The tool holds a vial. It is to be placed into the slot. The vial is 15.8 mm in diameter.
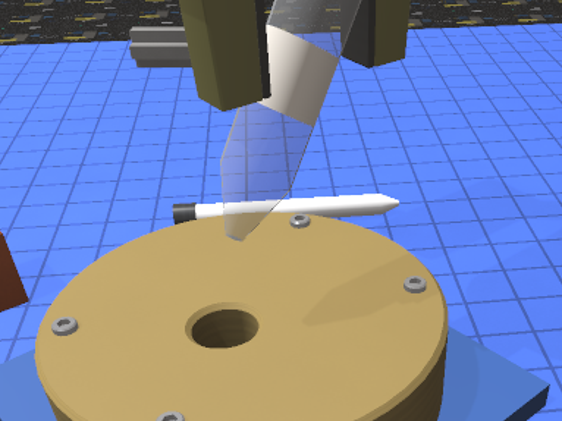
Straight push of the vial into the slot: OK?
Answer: No. Swing the vial's upper end 28° to the left and 17° nearer to the camera, pivoting on its bottom. Shift the vial 5.5 mm to the left and 11.4 mm further from the camera. Then guide it straight in.
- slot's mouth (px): (224, 324)
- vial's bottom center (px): (233, 237)
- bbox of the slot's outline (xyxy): [190, 305, 258, 345]
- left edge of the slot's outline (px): (190, 329)
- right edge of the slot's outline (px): (257, 319)
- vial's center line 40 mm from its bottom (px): (298, 54)
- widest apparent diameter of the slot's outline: 68 px
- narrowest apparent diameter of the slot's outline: 39 px
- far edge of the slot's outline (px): (221, 305)
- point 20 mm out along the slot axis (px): (212, 257)
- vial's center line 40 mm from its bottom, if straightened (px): (204, 44)
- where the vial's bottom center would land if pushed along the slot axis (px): (250, 348)
